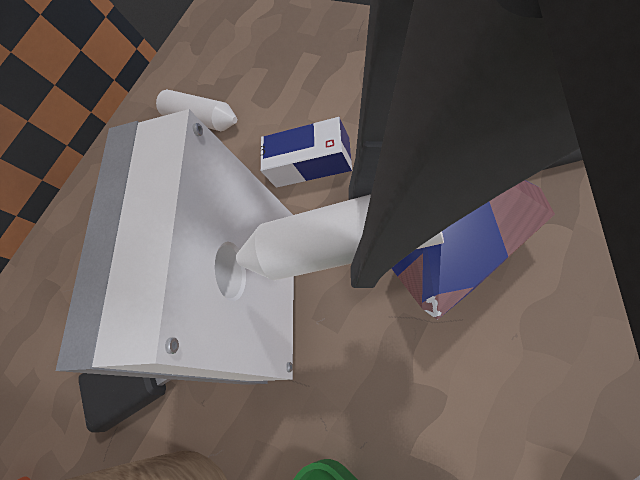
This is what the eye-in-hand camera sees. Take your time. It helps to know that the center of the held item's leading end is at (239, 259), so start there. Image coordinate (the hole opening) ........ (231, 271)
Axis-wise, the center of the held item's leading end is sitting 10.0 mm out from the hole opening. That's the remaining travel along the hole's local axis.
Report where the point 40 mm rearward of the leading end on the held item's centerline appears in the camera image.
(341, 234)
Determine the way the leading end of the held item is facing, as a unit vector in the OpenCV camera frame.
[-0.92, 0.23, 0.30]
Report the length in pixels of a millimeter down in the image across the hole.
2.5
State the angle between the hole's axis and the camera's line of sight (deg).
60°
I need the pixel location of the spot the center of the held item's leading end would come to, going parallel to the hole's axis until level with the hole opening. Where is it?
(216, 262)
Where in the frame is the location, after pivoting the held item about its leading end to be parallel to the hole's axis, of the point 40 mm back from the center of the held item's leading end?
(344, 244)
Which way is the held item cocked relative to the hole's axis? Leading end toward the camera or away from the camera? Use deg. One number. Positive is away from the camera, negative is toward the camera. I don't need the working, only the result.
1
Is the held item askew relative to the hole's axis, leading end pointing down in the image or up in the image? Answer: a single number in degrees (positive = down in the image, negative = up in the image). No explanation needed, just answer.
5
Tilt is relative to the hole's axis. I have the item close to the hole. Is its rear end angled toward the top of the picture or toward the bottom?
Top
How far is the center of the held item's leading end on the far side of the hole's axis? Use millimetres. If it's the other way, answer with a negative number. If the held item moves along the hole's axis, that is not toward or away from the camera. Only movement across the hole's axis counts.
-10.3
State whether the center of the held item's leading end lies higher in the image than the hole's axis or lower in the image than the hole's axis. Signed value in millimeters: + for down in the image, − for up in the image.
-4.1
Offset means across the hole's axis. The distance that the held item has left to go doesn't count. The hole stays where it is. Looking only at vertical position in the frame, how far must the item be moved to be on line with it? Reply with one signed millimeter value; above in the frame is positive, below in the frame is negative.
-4.1 mm
